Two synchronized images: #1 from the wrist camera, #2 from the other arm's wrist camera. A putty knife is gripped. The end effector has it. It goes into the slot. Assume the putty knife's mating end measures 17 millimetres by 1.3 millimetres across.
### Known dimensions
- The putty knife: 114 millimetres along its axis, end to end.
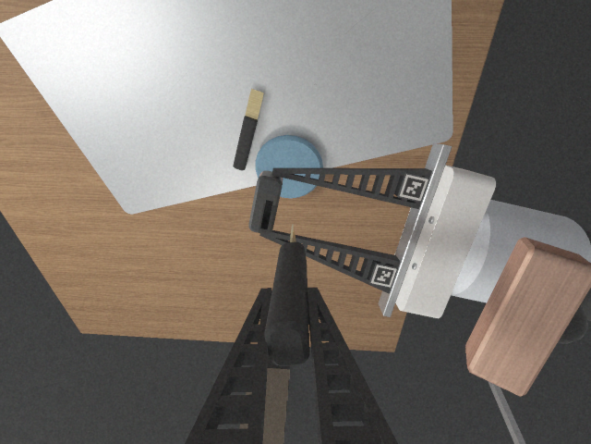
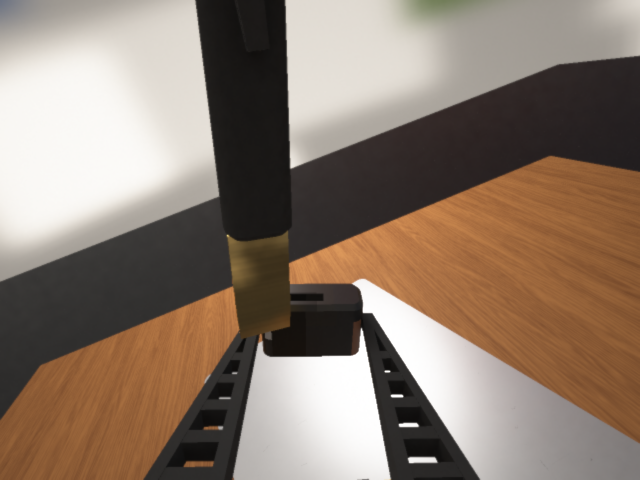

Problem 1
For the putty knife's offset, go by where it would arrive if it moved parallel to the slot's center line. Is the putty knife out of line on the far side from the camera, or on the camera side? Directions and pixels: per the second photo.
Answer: On the camera side, 20.2 mm.

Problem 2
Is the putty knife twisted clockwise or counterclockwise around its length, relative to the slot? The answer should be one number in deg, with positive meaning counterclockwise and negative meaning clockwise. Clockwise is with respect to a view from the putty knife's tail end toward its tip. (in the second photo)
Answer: 21

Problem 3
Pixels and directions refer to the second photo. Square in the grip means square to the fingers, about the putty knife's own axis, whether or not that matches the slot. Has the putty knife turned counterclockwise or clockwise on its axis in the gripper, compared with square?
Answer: counterclockwise

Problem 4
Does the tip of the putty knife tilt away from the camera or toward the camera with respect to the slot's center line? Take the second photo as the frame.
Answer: toward
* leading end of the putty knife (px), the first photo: (294, 235)
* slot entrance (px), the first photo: (266, 215)
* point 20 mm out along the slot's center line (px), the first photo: (264, 224)
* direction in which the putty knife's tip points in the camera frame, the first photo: [0.02, -0.30, 0.95]
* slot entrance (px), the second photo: (296, 297)
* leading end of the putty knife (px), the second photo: (265, 331)
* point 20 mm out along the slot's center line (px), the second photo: (295, 251)
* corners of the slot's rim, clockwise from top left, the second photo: (270, 293), (323, 293), (323, 300), (269, 301)
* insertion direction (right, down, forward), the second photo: [-0.01, 0.89, 0.46]
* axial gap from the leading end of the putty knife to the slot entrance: 2.2 mm
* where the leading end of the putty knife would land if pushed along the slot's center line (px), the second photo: (266, 337)
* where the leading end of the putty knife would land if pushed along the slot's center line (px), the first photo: (294, 233)

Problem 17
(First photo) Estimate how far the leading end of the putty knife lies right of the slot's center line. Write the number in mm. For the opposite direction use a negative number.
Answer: 19.9

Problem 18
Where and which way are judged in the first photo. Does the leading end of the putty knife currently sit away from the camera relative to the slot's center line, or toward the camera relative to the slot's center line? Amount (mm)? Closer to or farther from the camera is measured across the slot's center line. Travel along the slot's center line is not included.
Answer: 12.0 mm away

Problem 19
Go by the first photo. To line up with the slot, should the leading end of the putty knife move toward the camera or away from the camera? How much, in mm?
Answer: 12.0 mm toward
